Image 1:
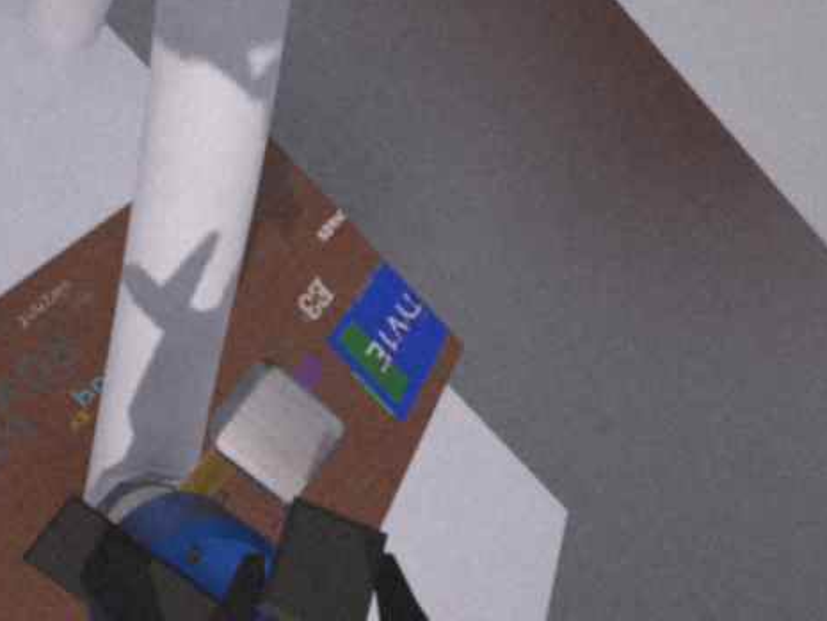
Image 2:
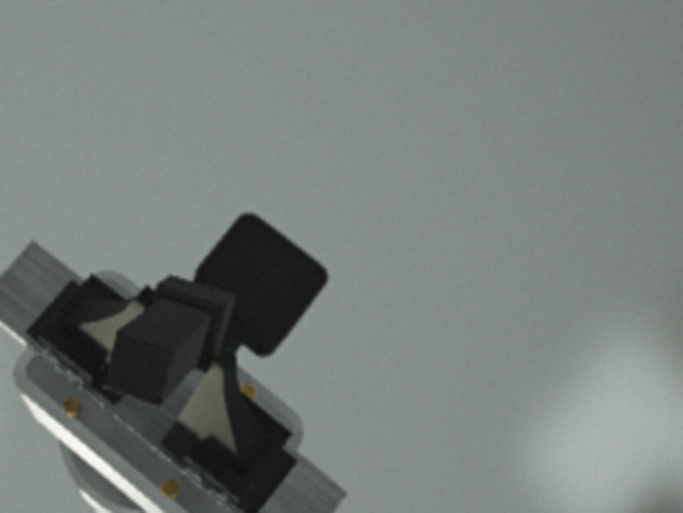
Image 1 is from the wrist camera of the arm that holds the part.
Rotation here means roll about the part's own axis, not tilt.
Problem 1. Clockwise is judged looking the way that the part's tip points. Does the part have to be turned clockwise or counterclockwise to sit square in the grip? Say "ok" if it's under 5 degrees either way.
counterclockwise
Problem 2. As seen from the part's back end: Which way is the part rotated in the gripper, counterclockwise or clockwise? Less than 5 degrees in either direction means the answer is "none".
clockwise
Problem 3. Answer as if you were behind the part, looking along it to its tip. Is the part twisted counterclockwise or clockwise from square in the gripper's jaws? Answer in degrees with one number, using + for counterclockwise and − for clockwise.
-19.7
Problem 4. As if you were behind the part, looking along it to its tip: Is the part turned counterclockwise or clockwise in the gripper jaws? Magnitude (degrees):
clockwise, 19.7 degrees
